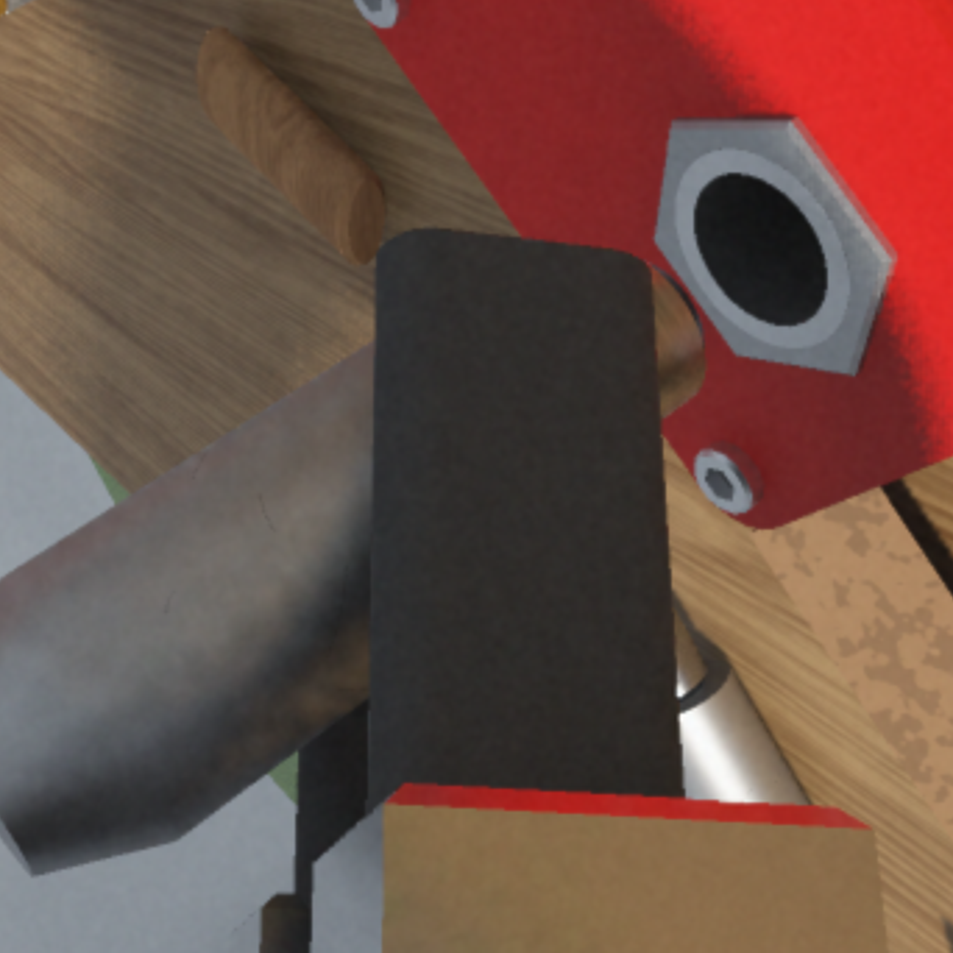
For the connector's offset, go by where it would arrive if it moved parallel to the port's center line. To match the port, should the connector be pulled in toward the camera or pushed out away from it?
Pushed out

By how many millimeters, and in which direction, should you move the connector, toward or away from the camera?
2.5 mm away from the camera
